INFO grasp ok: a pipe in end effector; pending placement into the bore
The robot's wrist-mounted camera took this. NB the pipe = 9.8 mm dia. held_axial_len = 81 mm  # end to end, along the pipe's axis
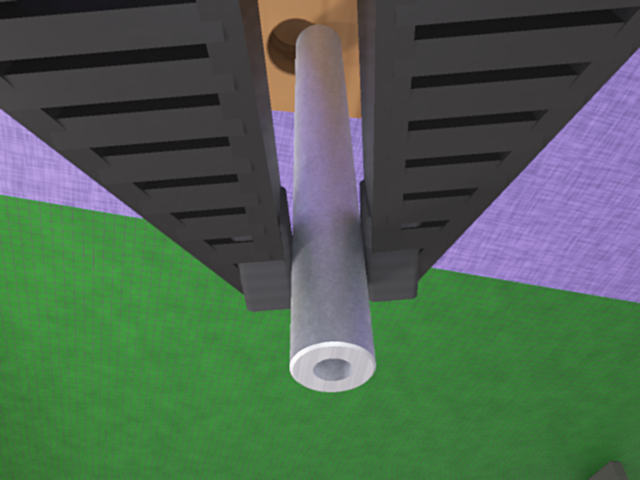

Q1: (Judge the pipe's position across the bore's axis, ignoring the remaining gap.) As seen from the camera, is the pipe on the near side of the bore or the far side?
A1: near
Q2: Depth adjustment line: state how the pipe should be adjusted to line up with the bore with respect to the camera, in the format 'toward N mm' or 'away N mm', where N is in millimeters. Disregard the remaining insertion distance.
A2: away 1 mm
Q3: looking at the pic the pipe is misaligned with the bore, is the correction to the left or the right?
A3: to the left
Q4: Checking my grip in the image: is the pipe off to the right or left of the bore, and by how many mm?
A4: Right, 5 mm
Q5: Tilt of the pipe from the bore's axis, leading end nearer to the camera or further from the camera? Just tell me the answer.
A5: nearer
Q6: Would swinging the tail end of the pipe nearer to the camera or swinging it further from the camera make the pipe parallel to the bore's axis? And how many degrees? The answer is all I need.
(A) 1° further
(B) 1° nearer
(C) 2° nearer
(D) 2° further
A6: C
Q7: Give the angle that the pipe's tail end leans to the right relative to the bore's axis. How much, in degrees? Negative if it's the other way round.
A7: -1
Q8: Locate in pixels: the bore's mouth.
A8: (296,48)
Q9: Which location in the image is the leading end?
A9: (318,46)
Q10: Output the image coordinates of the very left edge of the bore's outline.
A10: (267,49)
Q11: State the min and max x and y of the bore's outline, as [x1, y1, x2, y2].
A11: [267, 19, 325, 75]
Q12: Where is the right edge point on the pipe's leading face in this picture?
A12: (341,45)
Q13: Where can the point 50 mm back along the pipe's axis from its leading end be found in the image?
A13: (325,194)
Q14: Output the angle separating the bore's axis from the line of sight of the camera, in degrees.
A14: 24°
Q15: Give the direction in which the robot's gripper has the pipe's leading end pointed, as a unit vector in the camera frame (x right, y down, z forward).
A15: [-0.02, -0.69, 0.72]
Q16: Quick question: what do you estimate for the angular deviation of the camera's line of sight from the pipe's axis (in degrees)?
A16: 25°
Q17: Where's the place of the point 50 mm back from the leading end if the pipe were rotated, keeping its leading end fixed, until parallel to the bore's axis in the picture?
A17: (330,187)
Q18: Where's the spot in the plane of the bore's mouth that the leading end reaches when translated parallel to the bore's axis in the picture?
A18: (318,43)
